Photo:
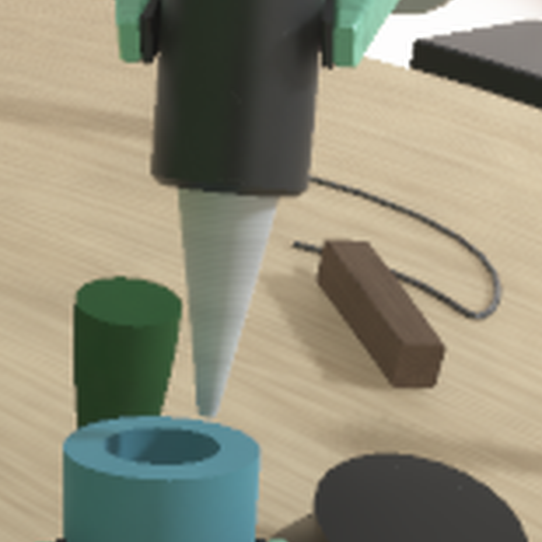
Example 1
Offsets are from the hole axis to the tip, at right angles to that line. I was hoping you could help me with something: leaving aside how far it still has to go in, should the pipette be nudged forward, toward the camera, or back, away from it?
forward
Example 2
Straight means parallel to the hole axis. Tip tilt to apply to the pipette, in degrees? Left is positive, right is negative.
-3.5°
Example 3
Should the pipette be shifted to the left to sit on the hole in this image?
Yes
